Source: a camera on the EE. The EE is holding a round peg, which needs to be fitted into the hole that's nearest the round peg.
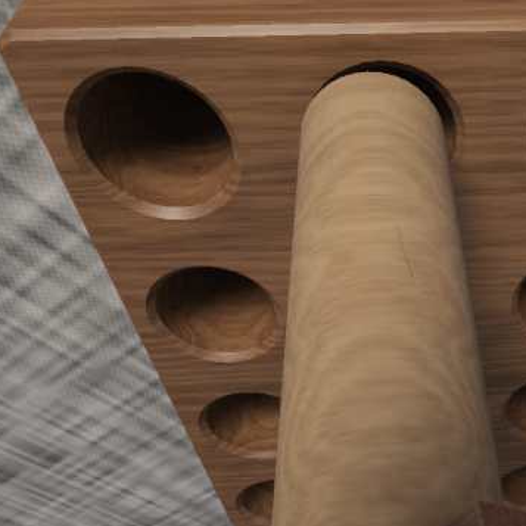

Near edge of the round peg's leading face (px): [370, 71]
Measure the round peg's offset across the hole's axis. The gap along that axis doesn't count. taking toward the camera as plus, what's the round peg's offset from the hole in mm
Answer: +3 mm
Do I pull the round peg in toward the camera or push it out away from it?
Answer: Push it out away from the camera, 3 mm.
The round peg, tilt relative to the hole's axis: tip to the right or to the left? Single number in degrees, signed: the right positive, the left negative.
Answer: -1
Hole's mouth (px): [386, 143]
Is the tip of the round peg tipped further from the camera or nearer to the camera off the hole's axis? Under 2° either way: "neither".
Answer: neither
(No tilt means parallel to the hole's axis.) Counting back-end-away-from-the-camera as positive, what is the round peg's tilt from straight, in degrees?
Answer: -2 degrees
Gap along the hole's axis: 6 mm
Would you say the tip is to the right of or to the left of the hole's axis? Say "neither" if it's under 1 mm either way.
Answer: Left
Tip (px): [374, 145]
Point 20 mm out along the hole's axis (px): [388, 198]
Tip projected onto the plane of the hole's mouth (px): [373, 128]
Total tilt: 2°
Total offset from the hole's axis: 4 mm
